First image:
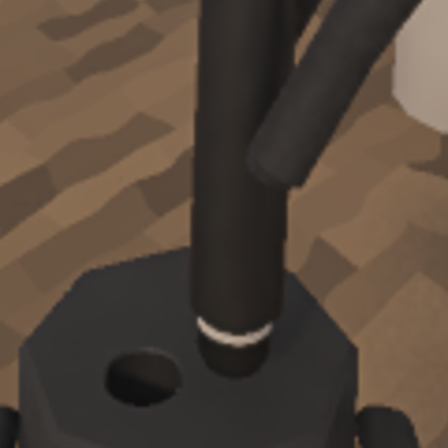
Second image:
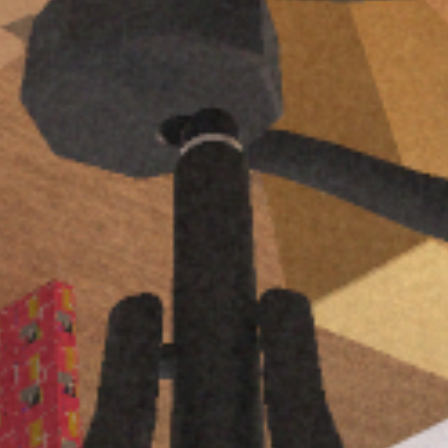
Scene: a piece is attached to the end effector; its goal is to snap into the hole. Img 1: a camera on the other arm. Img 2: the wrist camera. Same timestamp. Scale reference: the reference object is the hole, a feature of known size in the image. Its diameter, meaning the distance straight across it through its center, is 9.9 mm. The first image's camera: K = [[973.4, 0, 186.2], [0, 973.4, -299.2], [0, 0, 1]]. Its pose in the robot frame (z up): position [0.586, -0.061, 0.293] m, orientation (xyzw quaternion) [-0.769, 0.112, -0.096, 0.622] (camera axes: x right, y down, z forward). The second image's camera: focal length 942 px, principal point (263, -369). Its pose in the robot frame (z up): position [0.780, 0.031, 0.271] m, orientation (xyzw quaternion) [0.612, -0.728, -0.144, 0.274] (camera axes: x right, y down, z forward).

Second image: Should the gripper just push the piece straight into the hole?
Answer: Not yet. Tilt the piece's back end 2° away from the camera, pivoting on its tip. Shift the piece 0.0043 m left and 0.0110 m away from the camera. Then push it straight in.
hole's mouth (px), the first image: (143, 375)
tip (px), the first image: (233, 356)
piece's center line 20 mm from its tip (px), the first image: (239, 202)
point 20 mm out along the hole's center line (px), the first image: (143, 225)
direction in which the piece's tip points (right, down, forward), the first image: [-0.04, 1.00, 0.05]
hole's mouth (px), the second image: (185, 132)
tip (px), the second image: (211, 122)
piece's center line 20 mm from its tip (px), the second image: (213, 249)
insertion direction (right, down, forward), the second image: [-0.05, -0.54, 0.84]
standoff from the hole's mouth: 0.0046 m
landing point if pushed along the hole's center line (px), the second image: (210, 96)
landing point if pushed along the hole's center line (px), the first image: (233, 391)
